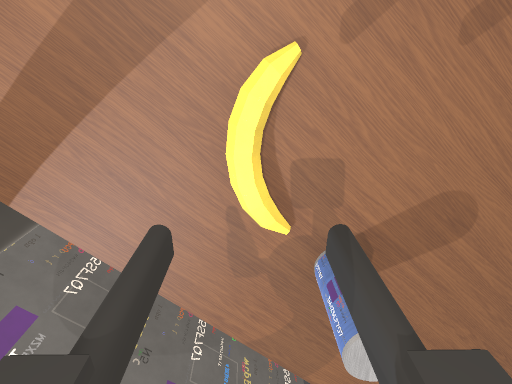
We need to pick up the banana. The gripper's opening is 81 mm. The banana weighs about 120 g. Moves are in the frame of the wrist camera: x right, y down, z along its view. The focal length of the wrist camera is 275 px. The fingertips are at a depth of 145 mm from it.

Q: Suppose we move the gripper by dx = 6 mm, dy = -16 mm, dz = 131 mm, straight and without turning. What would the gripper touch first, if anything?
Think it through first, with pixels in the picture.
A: Path of the gripper's tip: (250, 242) to (259, 202)
Height above the table: 160 mm to 33 mm
Nothing is in the way.
Answer: Nothing

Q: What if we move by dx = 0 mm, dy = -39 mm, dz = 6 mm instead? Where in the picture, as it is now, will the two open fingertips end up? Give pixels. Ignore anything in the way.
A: (176, 168) and (323, 169)

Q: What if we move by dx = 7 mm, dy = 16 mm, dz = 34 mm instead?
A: (200, 257) and (323, 257)
